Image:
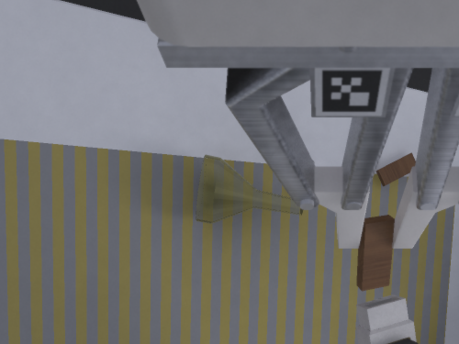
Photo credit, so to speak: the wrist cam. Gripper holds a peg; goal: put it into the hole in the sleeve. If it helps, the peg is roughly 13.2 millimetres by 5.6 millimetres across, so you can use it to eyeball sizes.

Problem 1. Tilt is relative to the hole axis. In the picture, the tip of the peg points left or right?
left

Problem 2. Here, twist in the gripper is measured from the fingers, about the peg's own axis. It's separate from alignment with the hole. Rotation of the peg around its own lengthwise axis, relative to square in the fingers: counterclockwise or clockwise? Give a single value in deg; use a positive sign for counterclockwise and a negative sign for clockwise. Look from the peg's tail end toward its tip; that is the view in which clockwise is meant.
21

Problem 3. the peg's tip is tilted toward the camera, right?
no

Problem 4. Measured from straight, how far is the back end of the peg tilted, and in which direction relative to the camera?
18°, toward the camera

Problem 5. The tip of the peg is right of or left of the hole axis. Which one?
left

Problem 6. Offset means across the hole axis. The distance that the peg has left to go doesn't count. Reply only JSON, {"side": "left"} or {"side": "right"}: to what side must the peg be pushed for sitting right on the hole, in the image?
{"side": "right"}
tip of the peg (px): (372, 285)
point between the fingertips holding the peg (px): (375, 238)
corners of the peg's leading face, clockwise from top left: (356, 285), (383, 279), (389, 285), (361, 291)
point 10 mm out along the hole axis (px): (377, 279)
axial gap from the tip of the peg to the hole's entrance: 7.7 mm
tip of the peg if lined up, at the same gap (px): (378, 284)
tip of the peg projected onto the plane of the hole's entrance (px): (375, 302)
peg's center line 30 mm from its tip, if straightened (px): (361, 216)
